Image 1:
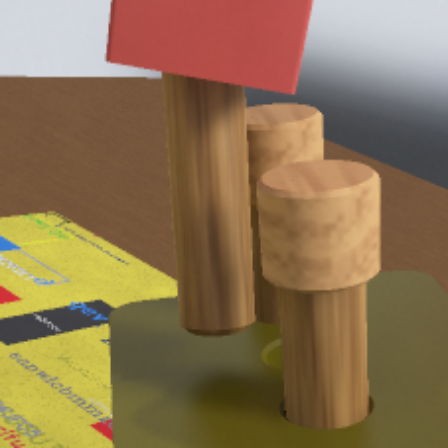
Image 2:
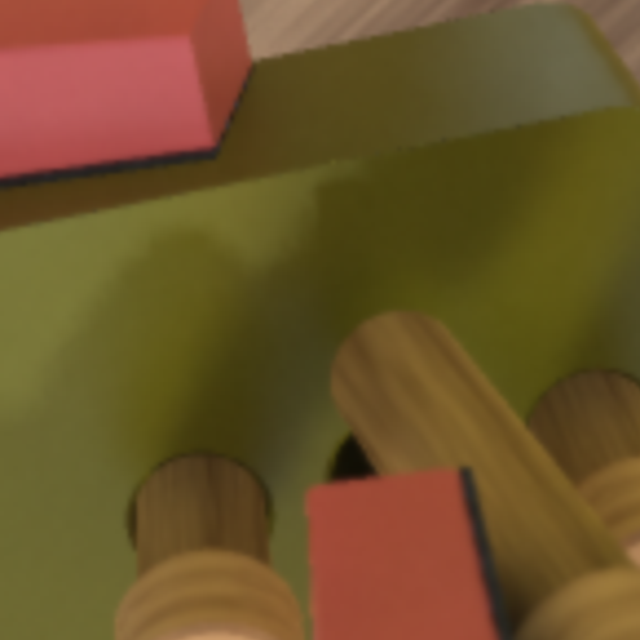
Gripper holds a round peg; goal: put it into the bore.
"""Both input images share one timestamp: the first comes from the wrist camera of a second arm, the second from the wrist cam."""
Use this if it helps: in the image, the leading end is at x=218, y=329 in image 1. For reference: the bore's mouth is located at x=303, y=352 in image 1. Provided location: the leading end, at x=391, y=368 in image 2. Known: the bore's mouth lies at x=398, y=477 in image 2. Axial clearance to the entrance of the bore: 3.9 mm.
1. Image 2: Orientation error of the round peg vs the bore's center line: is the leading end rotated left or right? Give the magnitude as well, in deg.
10.0° left
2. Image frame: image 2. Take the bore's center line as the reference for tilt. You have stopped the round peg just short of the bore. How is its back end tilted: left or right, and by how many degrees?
Right, 10.0°
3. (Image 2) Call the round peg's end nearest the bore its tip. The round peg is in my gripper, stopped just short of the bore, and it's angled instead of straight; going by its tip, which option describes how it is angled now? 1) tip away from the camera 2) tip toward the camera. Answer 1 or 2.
2
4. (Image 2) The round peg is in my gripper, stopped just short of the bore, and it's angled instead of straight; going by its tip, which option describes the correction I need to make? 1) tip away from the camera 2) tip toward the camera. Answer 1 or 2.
1
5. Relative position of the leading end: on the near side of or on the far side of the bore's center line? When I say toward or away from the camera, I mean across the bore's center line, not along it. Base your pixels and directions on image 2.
near side
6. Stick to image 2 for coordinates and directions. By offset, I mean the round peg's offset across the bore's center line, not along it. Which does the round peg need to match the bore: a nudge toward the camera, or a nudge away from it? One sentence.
It needs a nudge away from the camera.
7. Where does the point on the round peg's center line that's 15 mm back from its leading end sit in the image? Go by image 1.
x=210, y=197
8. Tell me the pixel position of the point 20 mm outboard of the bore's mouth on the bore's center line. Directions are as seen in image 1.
x=294, y=185
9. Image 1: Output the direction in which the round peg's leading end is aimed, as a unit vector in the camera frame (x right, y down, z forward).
[0.04, 0.94, 0.33]
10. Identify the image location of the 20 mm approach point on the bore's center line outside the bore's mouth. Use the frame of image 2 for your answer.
x=434, y=623
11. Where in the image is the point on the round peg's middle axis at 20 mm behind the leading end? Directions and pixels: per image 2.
x=492, y=507
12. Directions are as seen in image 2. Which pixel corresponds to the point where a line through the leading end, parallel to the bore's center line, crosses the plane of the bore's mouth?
x=385, y=344
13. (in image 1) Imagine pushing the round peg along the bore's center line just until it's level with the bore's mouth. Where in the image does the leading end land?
x=220, y=359
